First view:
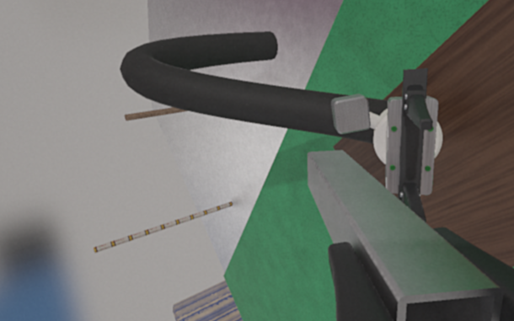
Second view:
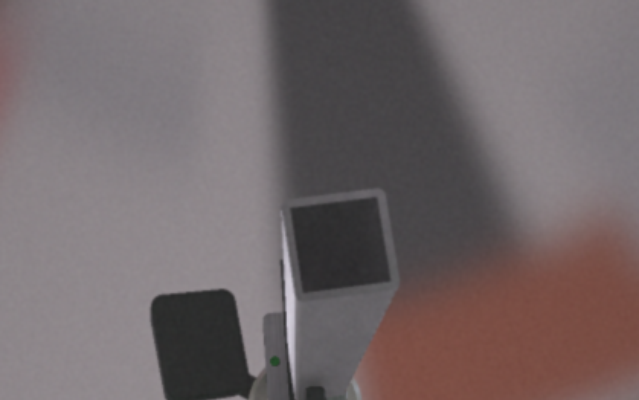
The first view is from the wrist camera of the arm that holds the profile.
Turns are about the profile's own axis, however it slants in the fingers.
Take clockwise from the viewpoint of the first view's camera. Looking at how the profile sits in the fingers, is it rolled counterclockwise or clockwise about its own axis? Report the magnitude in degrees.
4.5° clockwise
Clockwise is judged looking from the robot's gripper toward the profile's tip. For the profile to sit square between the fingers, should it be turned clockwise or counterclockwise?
Counterclockwise
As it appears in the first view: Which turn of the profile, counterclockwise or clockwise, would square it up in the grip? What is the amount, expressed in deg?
4.5° counterclockwise
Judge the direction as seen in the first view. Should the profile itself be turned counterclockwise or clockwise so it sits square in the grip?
Counterclockwise
